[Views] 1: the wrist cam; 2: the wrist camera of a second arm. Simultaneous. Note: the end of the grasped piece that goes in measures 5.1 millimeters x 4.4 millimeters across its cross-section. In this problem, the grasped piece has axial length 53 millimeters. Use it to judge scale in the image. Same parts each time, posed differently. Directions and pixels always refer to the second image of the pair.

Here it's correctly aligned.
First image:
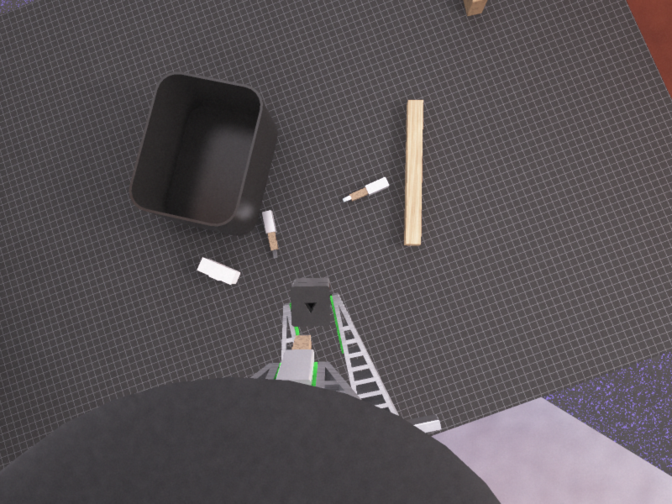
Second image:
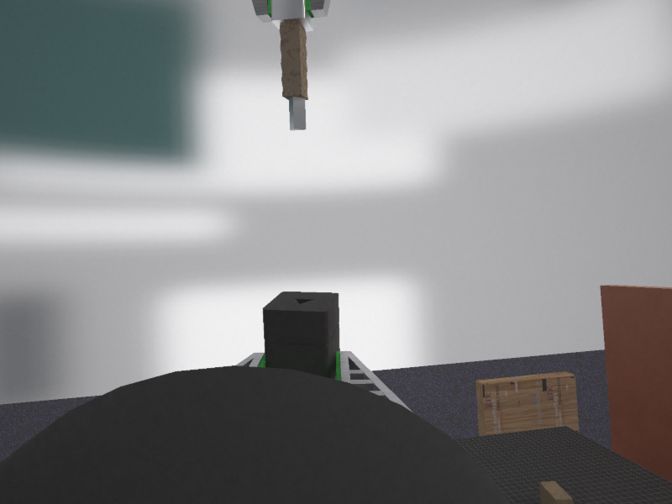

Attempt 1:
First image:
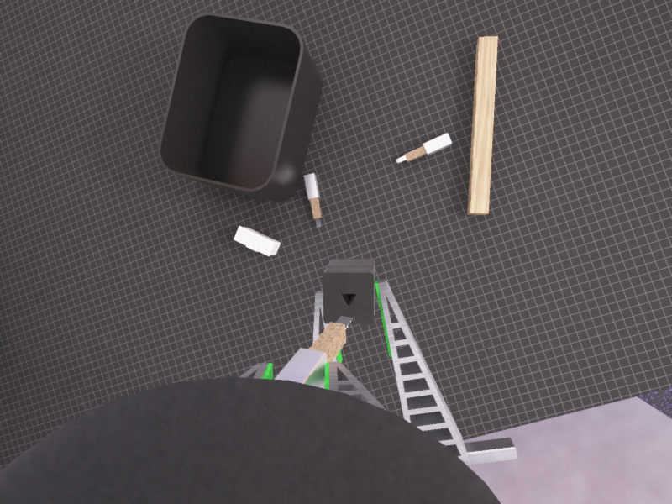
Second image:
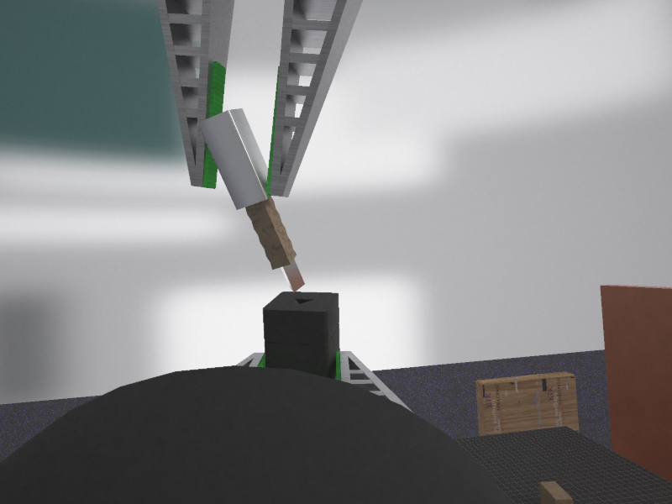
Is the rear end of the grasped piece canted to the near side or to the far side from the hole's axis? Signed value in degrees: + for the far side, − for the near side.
-6

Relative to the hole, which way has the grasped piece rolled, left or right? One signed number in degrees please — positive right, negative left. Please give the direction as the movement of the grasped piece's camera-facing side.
0

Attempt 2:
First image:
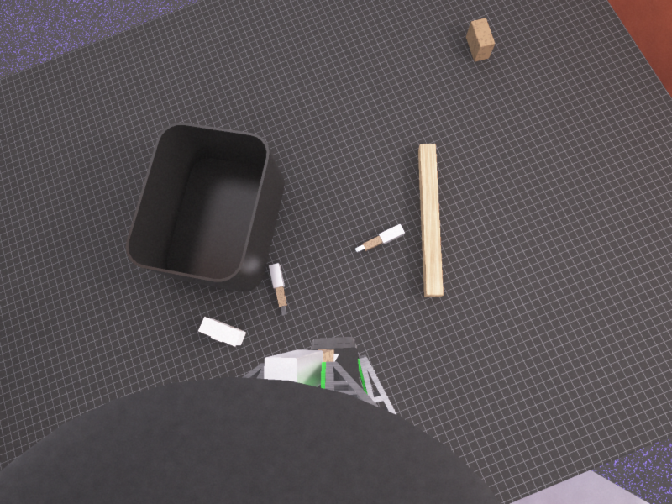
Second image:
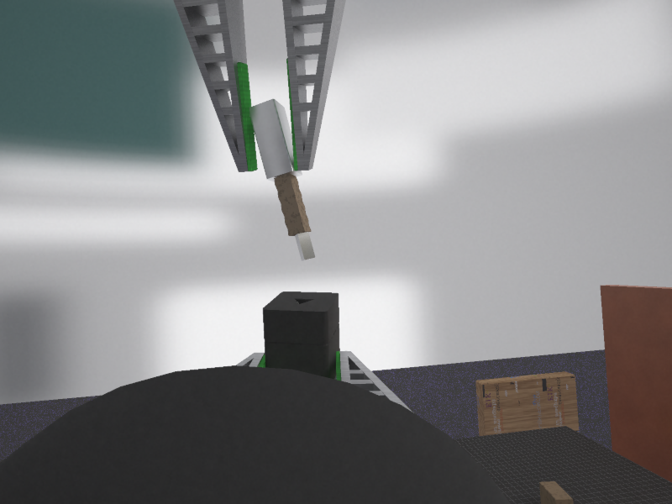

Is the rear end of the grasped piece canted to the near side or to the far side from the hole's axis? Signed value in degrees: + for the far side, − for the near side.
11

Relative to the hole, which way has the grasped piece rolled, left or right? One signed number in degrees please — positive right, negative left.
-2

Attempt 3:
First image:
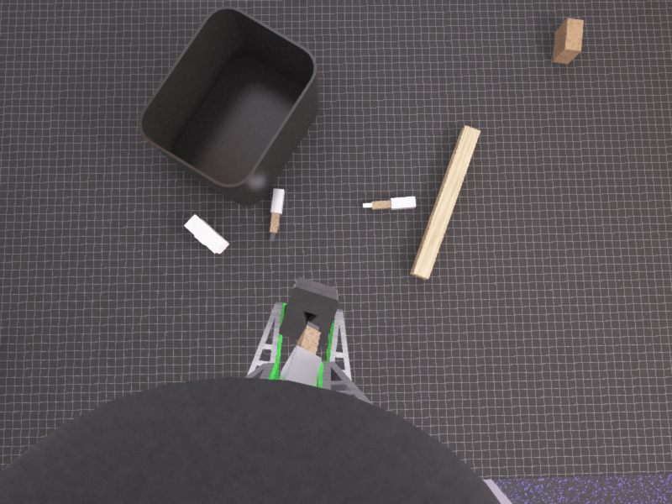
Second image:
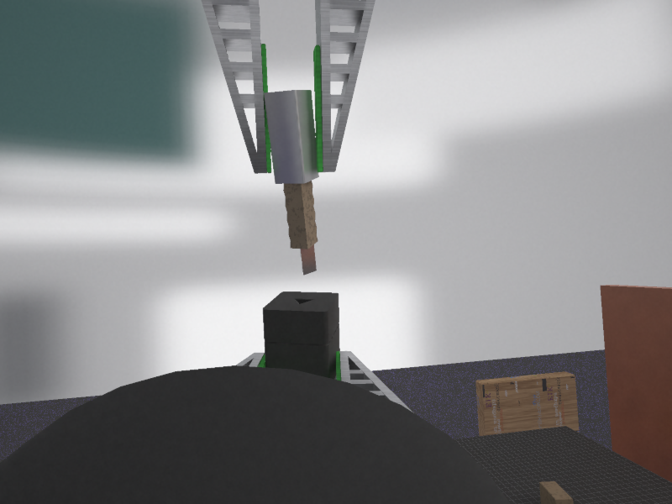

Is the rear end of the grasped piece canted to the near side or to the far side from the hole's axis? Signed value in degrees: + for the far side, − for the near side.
-9

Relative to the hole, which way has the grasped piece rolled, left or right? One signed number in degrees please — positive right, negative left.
-11

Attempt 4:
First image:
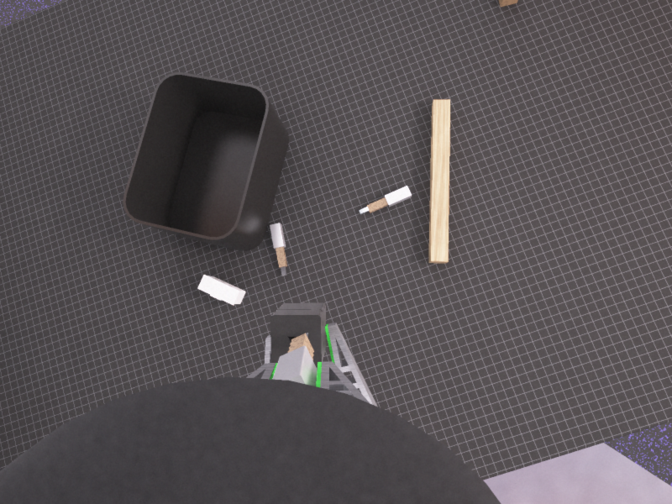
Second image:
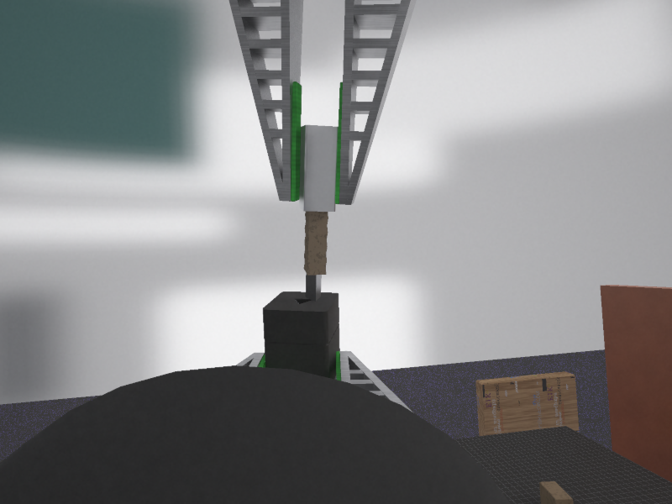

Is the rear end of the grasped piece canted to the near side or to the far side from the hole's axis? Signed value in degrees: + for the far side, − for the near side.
-3

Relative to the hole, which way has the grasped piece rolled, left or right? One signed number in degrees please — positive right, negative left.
23

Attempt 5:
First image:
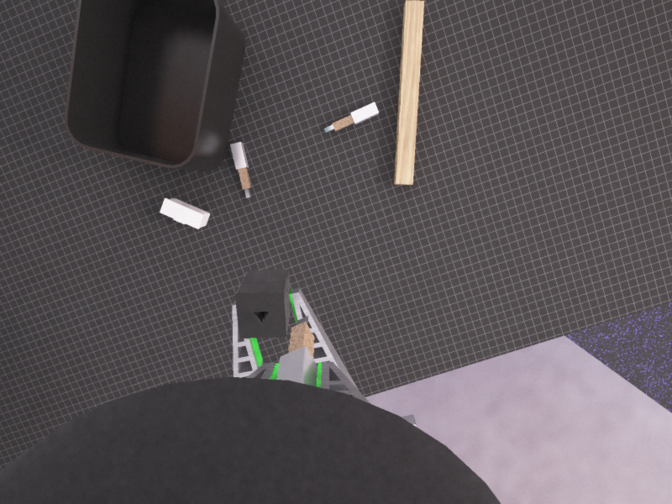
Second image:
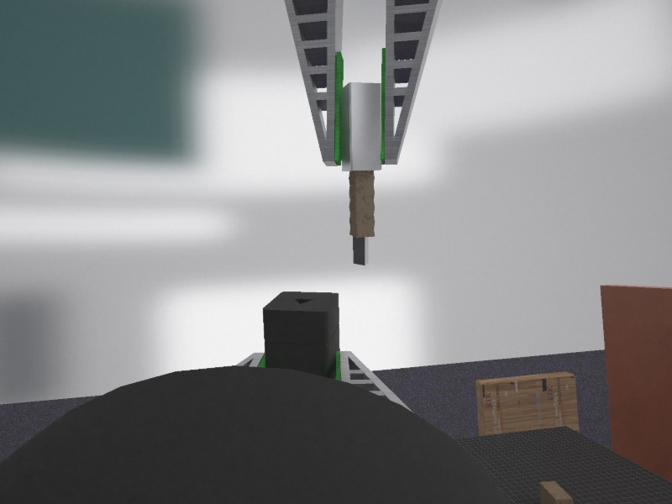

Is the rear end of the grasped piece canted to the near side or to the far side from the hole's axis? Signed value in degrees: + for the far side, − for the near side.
0

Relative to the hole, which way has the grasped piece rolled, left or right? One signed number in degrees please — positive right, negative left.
24
